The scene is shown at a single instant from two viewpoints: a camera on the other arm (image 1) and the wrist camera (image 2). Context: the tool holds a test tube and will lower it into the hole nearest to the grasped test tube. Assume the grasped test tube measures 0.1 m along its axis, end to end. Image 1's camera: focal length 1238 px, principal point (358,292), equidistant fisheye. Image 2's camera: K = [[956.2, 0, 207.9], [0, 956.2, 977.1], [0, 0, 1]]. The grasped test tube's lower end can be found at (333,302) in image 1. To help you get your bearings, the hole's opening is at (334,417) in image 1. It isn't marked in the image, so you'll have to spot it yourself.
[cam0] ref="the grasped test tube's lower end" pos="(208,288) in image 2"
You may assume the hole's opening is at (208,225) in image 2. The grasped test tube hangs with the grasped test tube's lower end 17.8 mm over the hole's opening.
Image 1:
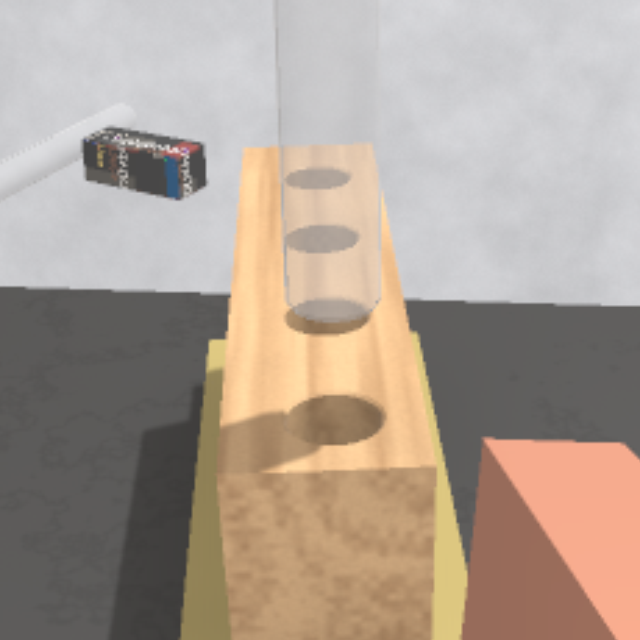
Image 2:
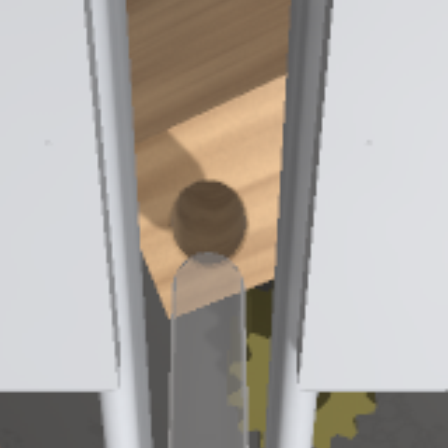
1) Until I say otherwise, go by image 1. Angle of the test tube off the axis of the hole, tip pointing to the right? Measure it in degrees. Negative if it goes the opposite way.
0.0
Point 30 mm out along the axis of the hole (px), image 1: (329,217)
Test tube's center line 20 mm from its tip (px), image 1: (330,160)
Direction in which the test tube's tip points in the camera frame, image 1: [0.01, 0.90, 0.43]
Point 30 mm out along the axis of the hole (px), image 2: (208,332)
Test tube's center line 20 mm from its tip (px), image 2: (208,364)
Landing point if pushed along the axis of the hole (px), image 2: (208,227)
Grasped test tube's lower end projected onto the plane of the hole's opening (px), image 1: (336,417)
